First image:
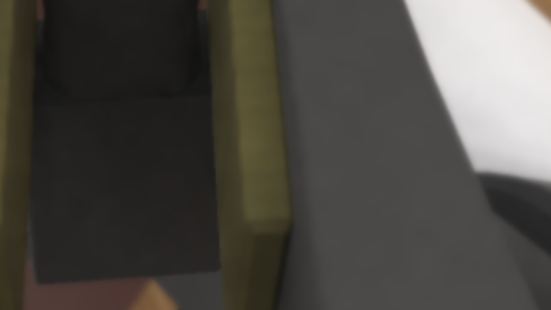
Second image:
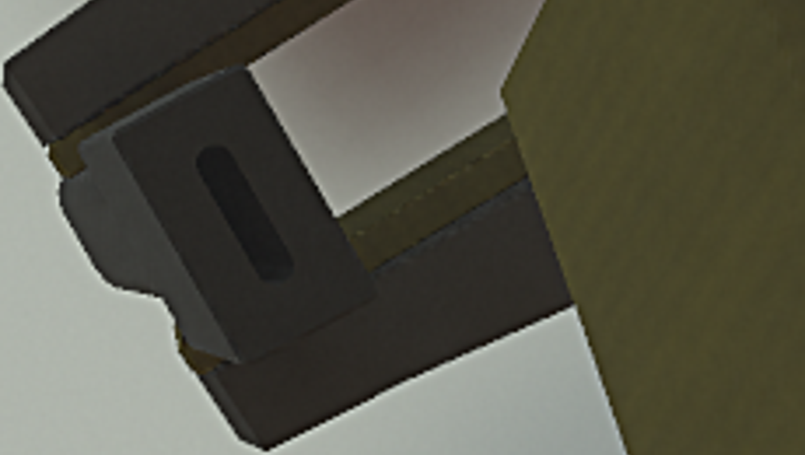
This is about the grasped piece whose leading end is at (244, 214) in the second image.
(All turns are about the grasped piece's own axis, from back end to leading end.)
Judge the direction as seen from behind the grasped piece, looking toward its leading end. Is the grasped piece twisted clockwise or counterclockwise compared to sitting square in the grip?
counterclockwise
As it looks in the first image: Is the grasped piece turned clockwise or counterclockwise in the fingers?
counterclockwise
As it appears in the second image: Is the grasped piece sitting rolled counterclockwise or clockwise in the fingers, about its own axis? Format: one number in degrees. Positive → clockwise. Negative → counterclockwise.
+4
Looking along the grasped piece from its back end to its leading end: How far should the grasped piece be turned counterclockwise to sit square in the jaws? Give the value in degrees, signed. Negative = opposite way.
-4
